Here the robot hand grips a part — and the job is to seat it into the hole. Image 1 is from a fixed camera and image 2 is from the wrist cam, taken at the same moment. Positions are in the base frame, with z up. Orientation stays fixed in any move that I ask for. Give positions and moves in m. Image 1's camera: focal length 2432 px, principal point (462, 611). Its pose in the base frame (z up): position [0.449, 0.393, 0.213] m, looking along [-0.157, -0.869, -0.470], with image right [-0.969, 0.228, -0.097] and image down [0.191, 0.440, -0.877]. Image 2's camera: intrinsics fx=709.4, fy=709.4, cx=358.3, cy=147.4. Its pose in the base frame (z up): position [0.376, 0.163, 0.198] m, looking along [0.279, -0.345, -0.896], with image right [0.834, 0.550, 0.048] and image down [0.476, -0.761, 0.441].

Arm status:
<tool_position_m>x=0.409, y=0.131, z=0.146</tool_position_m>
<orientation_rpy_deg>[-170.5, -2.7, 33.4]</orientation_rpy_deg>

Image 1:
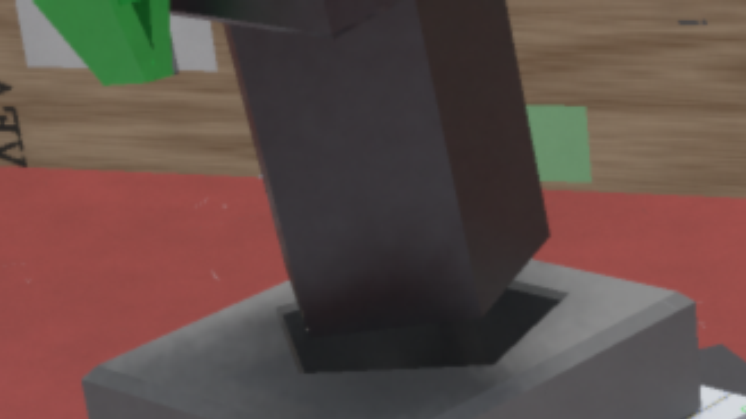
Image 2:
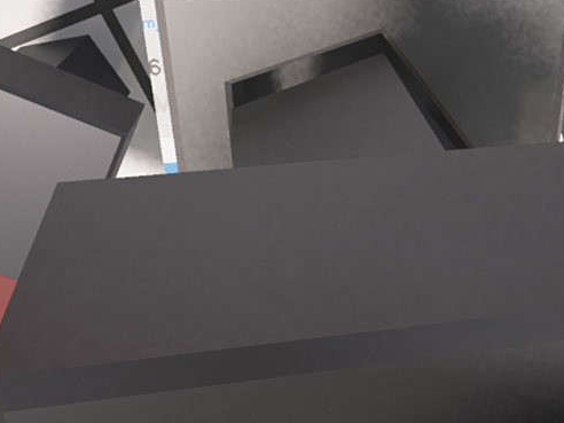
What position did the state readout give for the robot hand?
x=0.409, y=0.131, z=0.146

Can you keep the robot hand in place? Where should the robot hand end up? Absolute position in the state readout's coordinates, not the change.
x=0.409, y=0.131, z=0.146

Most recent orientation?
[-170.5, -2.7, 33.4]
